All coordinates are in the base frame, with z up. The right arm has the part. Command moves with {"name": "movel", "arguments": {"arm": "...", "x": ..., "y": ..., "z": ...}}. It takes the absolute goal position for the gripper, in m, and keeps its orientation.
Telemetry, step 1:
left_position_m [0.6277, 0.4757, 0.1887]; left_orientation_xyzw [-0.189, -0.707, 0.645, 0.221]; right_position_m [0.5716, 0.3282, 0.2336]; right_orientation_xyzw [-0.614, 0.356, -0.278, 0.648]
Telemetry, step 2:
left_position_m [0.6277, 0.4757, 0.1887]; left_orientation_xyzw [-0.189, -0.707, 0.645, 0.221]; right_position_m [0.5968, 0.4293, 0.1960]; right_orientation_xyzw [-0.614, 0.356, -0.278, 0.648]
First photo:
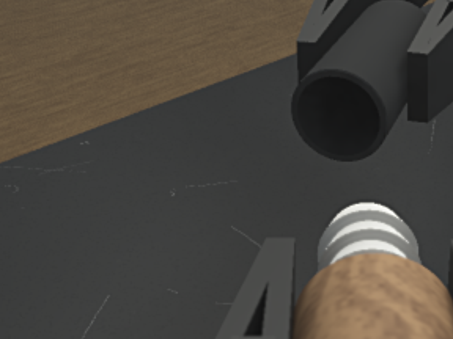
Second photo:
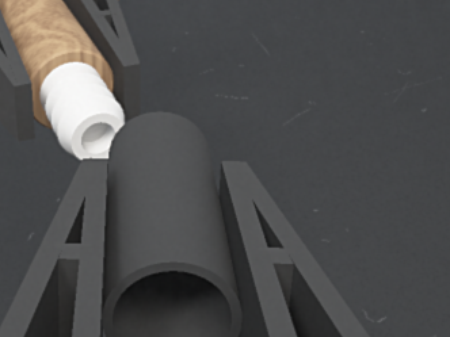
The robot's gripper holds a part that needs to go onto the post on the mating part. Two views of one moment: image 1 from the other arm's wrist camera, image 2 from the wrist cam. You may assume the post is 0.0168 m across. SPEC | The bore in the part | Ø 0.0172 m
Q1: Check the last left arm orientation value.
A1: [-0.189, -0.707, 0.645, 0.221]
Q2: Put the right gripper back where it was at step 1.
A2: {"name": "movel", "arguments": {"arm": "right", "x": 0.5716, "y": 0.3282, "z": 0.2336}}
